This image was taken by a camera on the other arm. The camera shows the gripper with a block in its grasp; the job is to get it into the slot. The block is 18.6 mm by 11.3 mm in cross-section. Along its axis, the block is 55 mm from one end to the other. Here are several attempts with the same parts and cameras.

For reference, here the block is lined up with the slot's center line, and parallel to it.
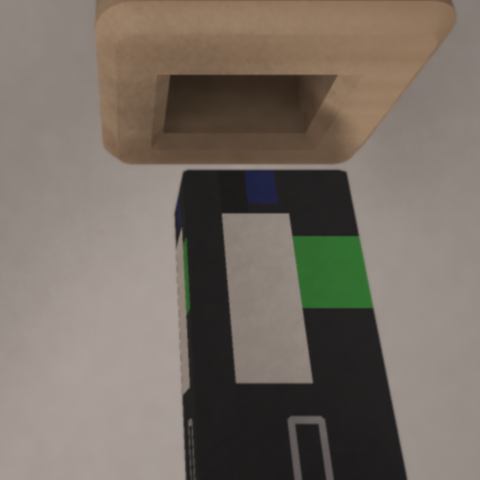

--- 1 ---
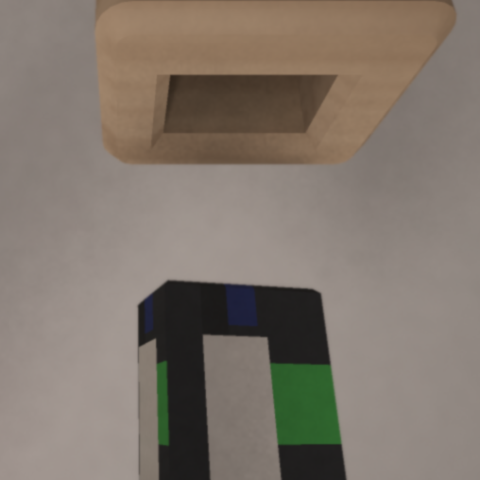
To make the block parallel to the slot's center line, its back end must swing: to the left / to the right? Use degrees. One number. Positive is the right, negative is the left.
1
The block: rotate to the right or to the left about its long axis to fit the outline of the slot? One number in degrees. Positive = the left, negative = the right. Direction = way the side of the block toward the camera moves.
13
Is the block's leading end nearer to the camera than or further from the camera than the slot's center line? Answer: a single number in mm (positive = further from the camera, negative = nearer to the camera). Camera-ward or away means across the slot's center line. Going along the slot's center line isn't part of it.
2.3
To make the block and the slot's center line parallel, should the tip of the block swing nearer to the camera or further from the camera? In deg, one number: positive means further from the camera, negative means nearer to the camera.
3
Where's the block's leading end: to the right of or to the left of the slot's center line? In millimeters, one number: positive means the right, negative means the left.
-4.6
